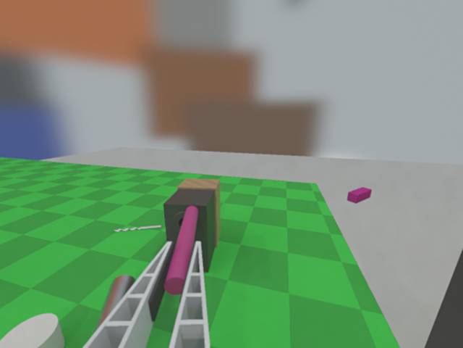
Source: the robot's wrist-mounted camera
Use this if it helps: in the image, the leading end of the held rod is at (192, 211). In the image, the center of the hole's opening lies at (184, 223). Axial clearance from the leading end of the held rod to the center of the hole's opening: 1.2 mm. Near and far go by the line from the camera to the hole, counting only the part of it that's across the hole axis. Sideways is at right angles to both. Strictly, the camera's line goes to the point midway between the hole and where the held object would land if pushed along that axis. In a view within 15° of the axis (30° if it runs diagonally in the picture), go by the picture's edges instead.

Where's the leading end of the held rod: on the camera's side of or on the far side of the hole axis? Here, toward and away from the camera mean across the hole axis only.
camera's side

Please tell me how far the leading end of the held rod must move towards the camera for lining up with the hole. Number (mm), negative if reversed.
-15.5

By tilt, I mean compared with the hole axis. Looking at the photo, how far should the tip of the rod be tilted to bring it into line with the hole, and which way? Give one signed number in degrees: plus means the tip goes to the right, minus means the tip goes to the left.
9°

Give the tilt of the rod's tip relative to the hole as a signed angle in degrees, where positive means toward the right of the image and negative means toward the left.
-9°
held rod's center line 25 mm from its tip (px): (188, 226)
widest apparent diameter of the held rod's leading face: 12 px
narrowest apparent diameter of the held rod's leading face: 11 px
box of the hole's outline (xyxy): [178, 217, 190, 229]
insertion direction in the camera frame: [0.08, -0.27, 0.96]
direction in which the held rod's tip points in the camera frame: [-0.10, -0.27, 0.96]
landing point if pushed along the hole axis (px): (192, 211)
